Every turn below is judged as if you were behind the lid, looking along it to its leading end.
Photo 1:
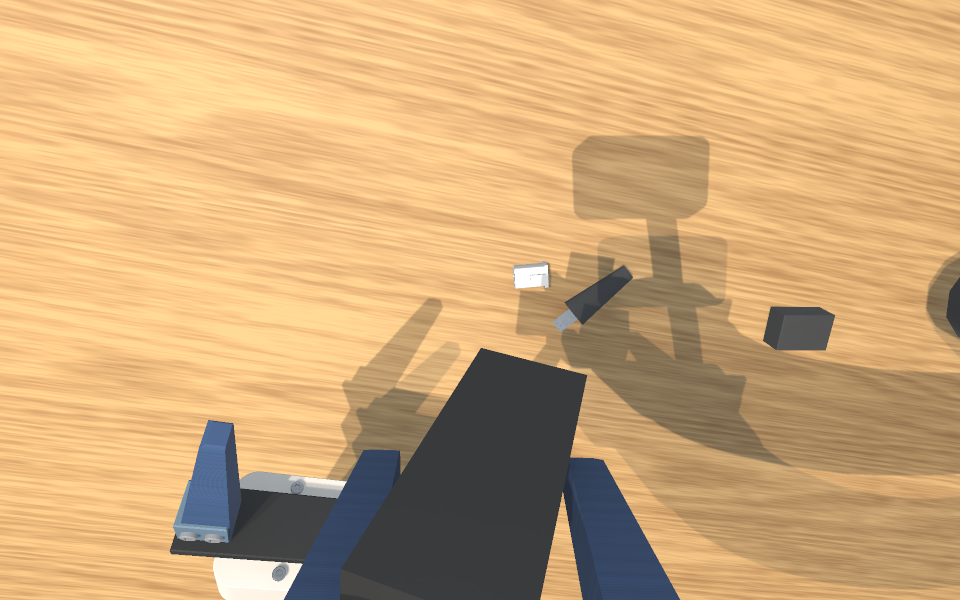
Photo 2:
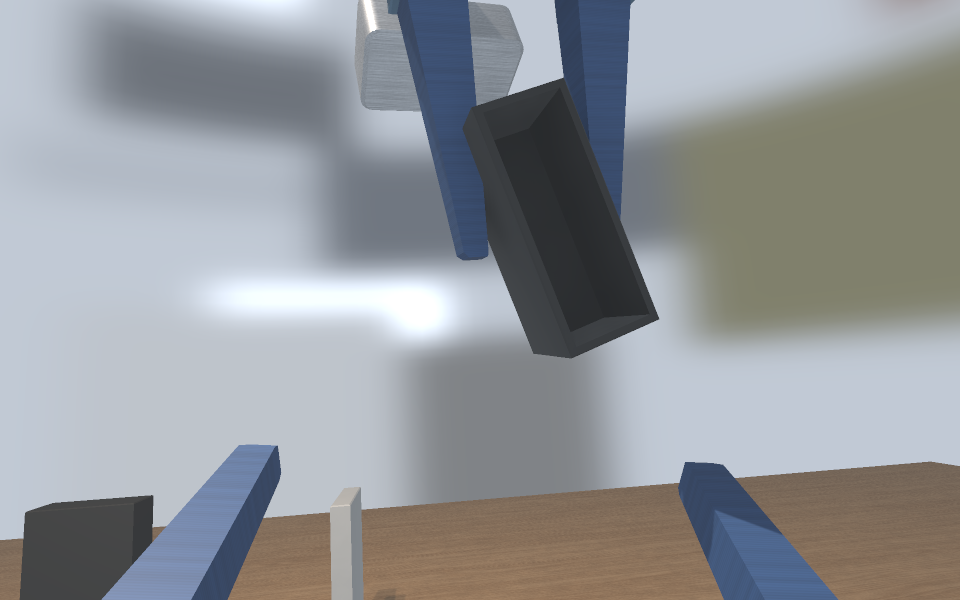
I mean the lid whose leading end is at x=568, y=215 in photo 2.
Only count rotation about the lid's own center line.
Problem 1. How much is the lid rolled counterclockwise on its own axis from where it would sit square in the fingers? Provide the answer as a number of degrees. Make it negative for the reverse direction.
-17
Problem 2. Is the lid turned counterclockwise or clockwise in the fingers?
clockwise
